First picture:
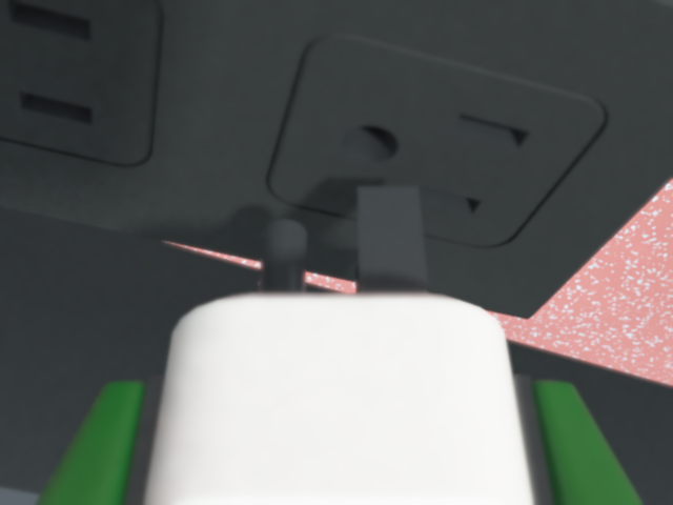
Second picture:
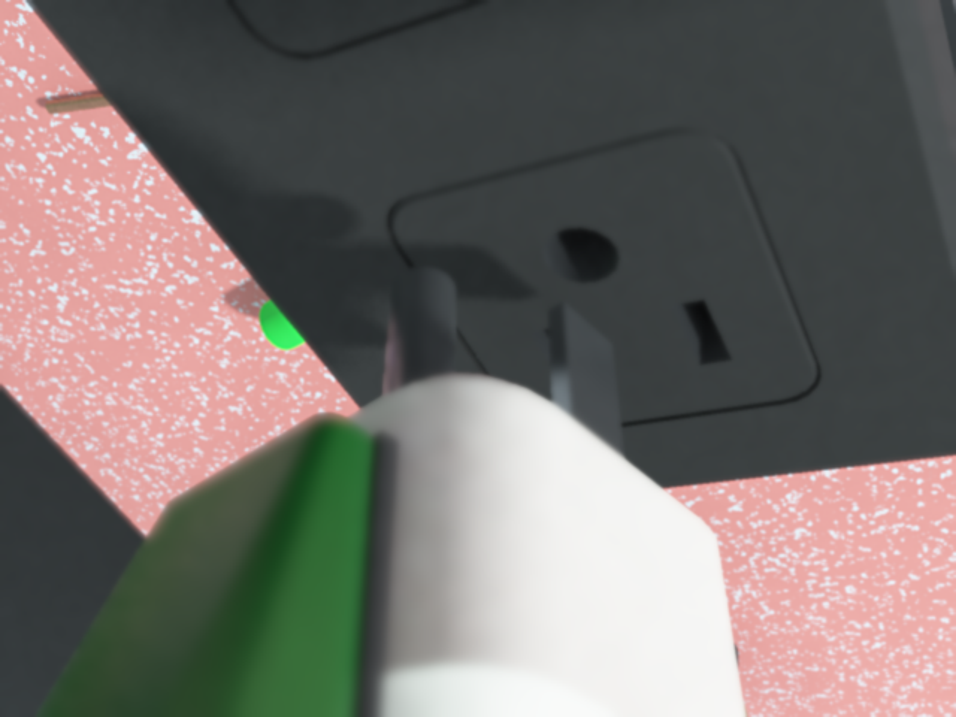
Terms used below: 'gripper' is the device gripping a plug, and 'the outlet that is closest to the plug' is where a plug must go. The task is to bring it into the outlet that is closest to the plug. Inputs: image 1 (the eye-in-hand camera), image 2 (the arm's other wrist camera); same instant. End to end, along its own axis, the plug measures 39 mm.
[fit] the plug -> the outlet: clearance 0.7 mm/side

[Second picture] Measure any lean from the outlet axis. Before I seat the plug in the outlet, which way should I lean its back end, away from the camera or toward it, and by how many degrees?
Away from the camera, by 3 degrees.
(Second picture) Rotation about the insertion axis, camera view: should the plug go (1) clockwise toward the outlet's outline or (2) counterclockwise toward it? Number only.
1
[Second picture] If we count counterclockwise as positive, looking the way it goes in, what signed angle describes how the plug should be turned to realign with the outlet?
-15°
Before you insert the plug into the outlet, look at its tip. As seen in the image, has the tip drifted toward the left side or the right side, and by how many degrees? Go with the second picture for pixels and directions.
The left side, 10 degrees
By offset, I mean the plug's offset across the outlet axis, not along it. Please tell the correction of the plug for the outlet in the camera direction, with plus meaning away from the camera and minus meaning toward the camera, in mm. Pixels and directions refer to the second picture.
+1.8 mm
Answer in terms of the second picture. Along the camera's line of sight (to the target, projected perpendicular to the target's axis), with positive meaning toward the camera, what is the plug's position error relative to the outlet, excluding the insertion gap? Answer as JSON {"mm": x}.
{"mm": 1.8}
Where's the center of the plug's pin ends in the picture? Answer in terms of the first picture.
[338, 231]
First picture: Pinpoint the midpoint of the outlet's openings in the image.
[422, 157]
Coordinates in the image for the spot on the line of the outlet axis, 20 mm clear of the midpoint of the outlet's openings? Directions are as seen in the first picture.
[413, 320]
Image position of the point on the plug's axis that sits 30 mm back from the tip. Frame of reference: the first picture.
[338, 486]
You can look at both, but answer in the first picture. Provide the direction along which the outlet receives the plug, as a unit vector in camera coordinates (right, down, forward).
[0.10, -0.84, 0.54]
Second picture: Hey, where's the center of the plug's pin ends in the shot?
[475, 326]
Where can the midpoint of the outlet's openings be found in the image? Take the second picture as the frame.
[608, 305]
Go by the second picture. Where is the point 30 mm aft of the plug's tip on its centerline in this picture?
[473, 689]
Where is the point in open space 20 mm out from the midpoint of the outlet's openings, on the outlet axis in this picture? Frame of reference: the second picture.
[576, 508]
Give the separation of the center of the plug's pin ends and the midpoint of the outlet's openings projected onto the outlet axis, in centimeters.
0.67 cm
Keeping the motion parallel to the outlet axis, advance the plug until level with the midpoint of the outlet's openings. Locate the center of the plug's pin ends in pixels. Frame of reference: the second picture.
[490, 266]
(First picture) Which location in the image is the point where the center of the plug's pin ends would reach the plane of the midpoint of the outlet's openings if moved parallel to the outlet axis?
[344, 183]
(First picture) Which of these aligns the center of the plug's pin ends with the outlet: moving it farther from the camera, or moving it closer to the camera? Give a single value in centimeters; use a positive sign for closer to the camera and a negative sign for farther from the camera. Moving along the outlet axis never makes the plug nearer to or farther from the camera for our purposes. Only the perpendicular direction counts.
0.58
